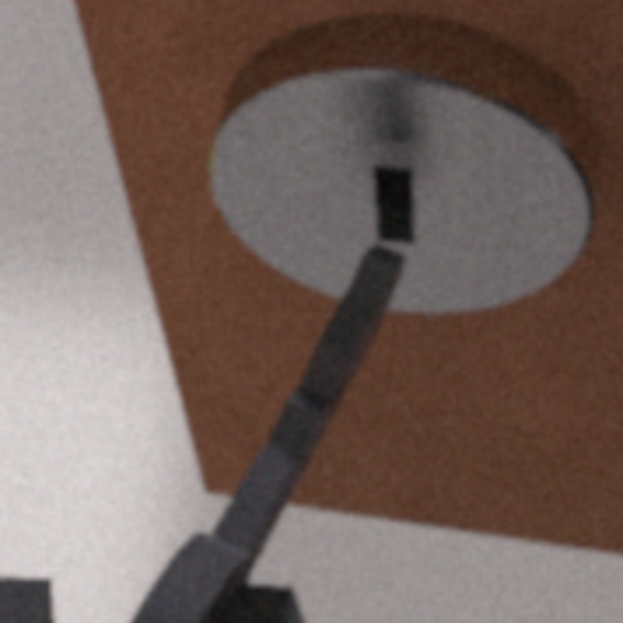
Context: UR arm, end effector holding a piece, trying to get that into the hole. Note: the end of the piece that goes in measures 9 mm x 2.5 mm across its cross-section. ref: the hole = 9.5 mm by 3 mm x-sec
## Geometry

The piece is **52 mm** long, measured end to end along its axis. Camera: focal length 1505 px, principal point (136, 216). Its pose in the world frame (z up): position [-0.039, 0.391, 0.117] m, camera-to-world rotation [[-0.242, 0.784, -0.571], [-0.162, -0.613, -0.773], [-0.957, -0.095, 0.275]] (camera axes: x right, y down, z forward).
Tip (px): (388, 258)
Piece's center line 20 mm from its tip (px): (275, 472)
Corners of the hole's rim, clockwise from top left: (372, 164), (413, 168), (415, 244), (377, 240)
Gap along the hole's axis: 3.7 mm
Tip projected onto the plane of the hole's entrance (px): (395, 220)

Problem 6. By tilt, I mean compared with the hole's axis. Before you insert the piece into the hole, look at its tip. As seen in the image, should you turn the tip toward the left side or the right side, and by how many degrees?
The left side, 15 degrees

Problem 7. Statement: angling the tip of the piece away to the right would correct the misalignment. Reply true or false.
false

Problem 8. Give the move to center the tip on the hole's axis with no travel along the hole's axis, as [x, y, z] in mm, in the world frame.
[0.0, 1.8, 0.0]

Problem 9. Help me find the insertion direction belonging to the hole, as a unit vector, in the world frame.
[-1.00, 0.00, 0.00]

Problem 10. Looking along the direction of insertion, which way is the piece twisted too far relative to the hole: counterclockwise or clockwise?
clockwise

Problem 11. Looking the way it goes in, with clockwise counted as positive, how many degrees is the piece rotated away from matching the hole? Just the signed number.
+10

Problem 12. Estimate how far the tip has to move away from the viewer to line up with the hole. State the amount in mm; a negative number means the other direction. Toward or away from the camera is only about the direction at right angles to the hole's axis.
-1.8

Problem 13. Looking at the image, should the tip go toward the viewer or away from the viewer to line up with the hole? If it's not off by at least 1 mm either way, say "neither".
Toward
